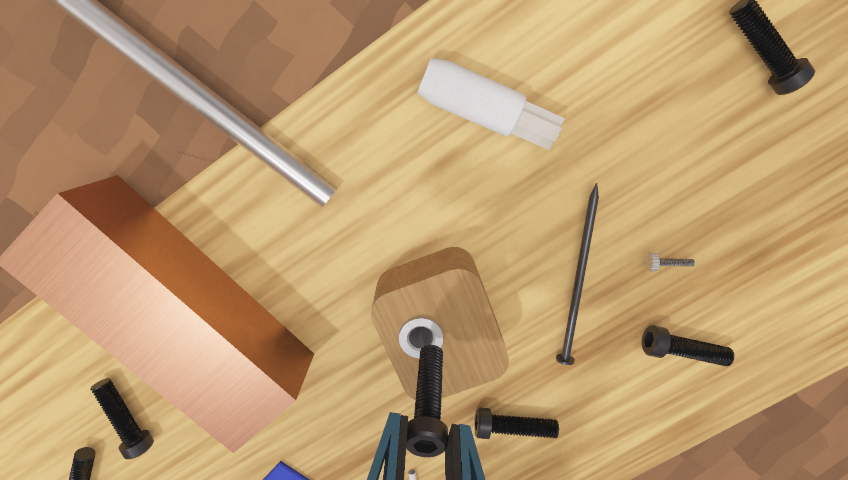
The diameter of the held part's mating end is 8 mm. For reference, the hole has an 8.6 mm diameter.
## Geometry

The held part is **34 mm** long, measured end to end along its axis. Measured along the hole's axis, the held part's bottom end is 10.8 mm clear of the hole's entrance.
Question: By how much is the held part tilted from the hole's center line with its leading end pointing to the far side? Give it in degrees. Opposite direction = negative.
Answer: -20
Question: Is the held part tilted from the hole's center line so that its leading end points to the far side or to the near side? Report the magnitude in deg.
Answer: near side, 20°
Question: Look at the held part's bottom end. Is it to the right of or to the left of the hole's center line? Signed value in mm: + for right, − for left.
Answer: 3.5
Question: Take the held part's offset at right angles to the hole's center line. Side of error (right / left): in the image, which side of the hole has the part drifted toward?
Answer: Right
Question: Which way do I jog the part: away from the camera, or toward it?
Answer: away
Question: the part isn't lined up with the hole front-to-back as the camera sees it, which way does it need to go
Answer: back, away from the camera
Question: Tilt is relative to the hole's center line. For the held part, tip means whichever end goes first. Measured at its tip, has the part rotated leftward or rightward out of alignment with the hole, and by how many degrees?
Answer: Rightward, 4°
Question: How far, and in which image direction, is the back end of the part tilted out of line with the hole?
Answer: 4° to the left
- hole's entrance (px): (421, 338)
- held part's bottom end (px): (431, 352)
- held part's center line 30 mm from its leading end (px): (426, 433)
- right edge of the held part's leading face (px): (443, 352)
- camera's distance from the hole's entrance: 18.2 cm
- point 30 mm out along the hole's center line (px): (421, 386)
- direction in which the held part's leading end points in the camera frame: [0.06, -0.61, 0.79]
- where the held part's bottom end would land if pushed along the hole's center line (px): (430, 336)
